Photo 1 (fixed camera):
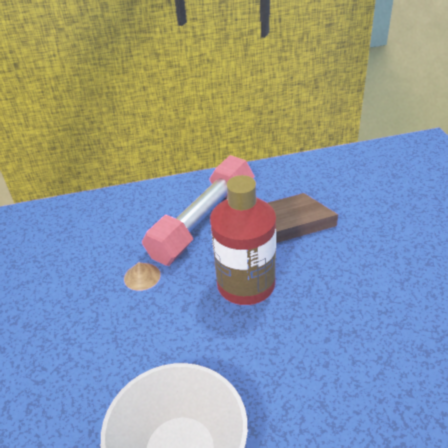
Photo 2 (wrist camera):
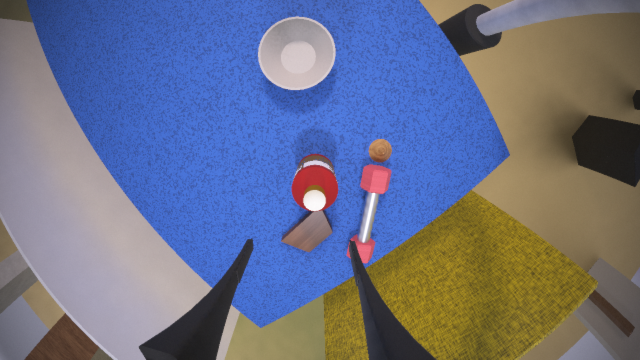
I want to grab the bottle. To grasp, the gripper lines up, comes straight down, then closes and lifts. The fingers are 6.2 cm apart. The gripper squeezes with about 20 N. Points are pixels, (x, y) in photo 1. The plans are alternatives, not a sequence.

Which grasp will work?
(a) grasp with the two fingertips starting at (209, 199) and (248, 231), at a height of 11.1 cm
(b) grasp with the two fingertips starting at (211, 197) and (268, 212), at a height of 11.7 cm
(b)

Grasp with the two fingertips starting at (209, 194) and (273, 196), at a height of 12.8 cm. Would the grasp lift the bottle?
Yes

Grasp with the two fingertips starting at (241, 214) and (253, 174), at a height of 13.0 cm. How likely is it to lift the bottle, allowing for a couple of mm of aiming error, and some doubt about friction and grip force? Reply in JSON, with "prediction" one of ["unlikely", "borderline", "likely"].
{"prediction": "likely"}

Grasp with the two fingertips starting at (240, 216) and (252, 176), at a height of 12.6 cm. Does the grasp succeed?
Yes
